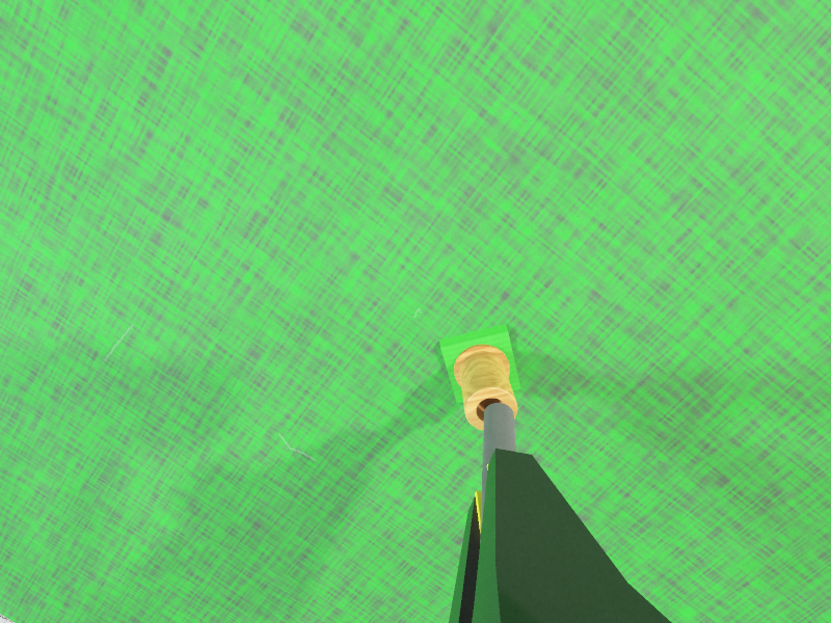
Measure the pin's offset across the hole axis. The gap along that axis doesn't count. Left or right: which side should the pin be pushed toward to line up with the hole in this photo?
left
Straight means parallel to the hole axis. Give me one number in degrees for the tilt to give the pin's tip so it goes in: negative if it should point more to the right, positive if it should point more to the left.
+9°
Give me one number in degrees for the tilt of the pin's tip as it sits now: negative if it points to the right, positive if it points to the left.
-9°
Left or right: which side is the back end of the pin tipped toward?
Left
